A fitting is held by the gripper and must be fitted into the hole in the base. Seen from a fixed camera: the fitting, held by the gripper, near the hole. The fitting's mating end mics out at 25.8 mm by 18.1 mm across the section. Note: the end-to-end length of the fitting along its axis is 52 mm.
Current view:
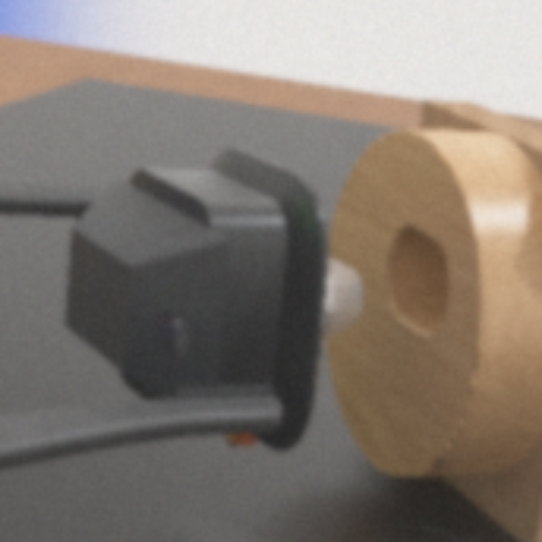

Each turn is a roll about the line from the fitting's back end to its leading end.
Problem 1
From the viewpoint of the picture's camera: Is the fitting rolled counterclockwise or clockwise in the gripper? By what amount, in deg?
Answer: 21° counterclockwise
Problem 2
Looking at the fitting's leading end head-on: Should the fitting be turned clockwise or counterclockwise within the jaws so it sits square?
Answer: Counterclockwise
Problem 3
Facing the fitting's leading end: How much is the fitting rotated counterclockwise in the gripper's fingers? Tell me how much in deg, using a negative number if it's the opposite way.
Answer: -21
